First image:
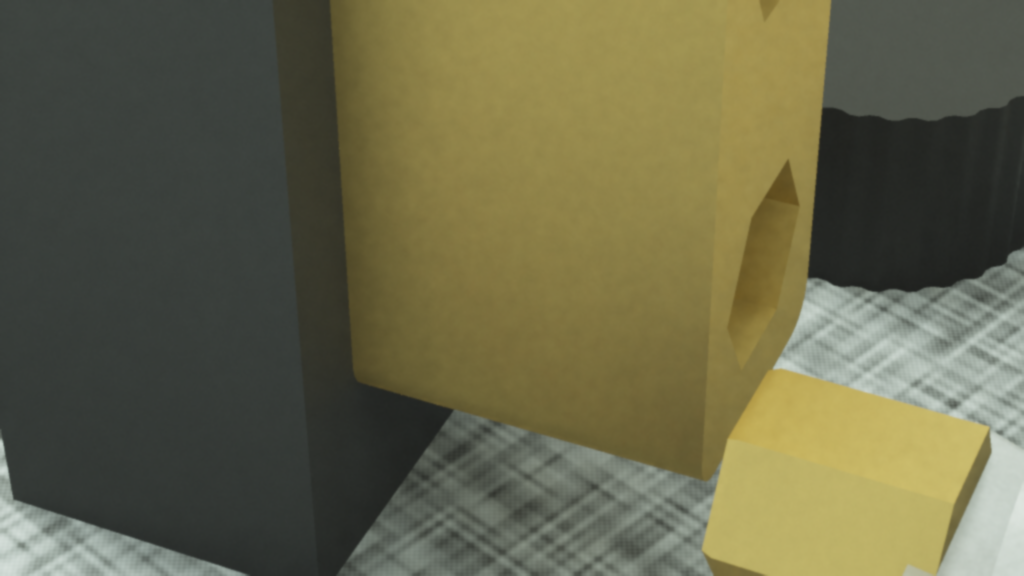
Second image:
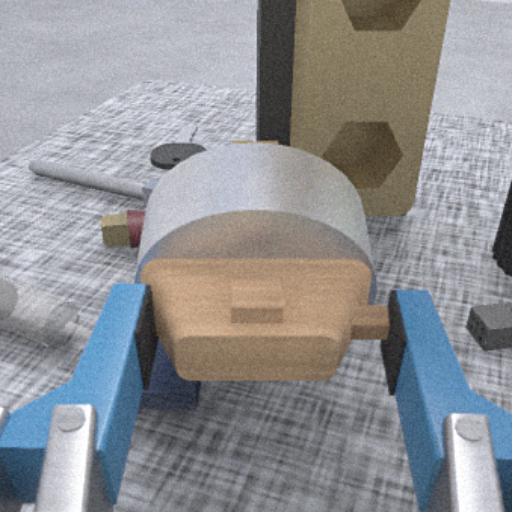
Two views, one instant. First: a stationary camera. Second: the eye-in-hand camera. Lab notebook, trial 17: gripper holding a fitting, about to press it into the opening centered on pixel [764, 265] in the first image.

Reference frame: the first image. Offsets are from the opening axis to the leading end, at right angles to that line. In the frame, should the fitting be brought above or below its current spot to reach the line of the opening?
Above
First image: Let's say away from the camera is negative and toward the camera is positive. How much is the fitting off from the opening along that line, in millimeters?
+25 mm
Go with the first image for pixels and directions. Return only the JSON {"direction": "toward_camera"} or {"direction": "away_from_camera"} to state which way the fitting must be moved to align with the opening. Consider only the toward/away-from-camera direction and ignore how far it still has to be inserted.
{"direction": "away_from_camera"}
